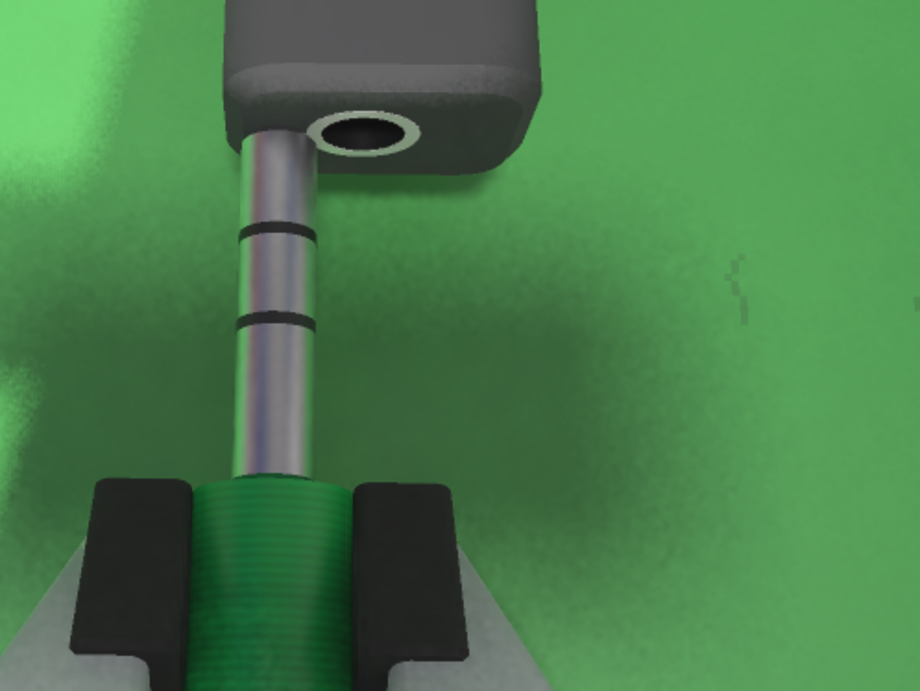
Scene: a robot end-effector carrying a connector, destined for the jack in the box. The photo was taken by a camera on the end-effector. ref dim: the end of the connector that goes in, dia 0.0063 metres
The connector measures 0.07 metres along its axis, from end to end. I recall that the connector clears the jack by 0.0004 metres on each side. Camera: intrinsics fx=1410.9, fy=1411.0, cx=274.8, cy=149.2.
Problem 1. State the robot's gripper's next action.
Shift the connector 7.1 mm to the right. Then slide it straight in.
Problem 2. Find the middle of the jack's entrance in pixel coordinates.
(362, 134)
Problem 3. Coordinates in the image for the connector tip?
(279, 136)
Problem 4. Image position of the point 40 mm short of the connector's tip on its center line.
(270, 633)
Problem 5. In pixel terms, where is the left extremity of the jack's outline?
(320, 134)
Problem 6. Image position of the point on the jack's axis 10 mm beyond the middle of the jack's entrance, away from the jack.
(364, 246)
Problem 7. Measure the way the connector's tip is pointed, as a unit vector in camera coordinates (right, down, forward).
[0.02, -0.91, 0.42]
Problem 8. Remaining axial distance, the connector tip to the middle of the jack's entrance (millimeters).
0.2 mm
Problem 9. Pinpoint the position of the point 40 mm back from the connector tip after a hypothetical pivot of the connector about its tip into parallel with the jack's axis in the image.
(272, 634)
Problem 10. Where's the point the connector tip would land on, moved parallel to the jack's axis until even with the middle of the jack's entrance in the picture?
(279, 133)
